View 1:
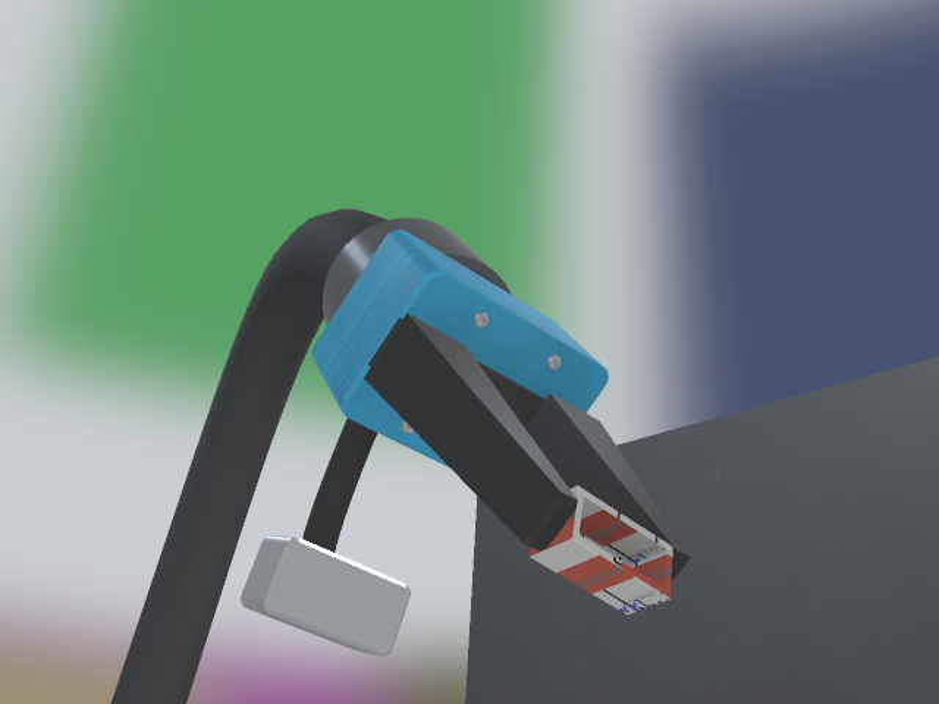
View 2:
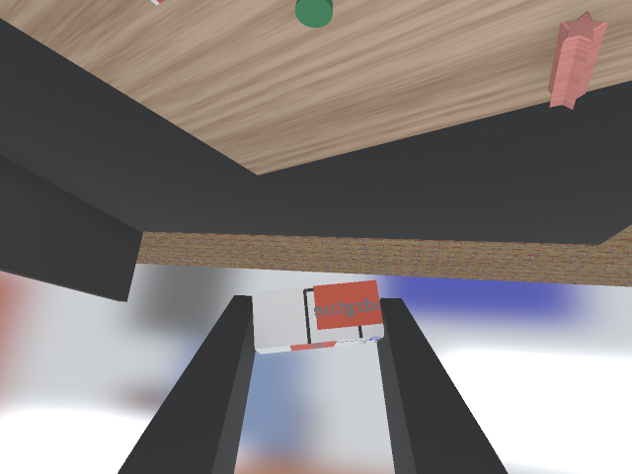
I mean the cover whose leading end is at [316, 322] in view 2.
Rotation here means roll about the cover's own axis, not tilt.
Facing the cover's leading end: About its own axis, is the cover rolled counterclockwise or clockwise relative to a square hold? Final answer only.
clockwise
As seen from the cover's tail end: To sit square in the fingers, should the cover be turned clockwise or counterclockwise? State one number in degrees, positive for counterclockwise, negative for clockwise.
-6.8
